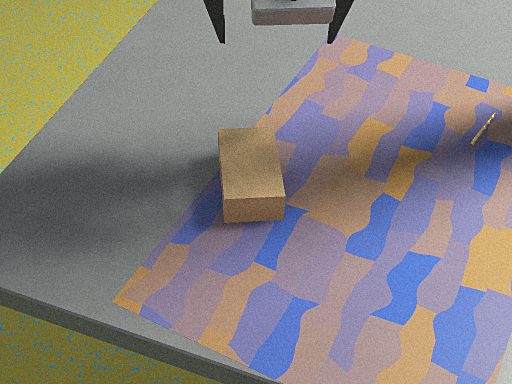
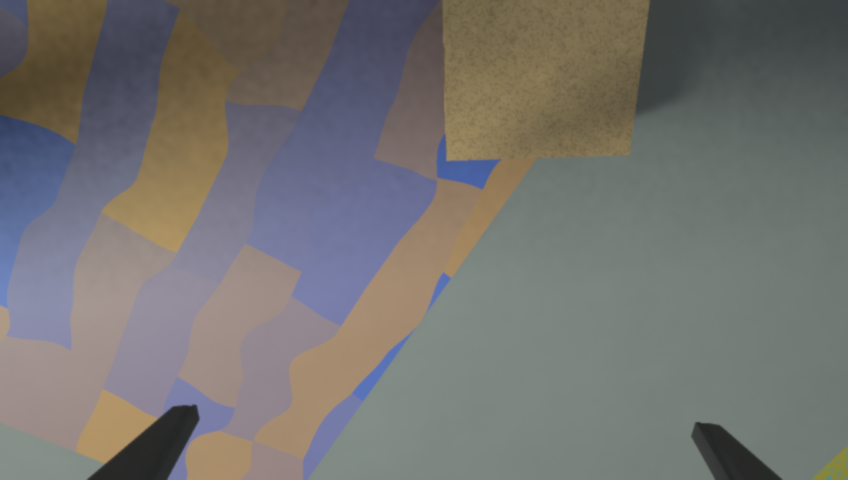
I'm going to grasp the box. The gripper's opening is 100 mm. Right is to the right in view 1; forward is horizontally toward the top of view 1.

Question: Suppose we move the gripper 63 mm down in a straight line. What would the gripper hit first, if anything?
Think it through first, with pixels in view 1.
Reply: Path of the gripper's tip: (276, 42) to (273, 94)
Height above the table: 115 mm to 52 mm
Nothing is in the way.
Answer: Nothing
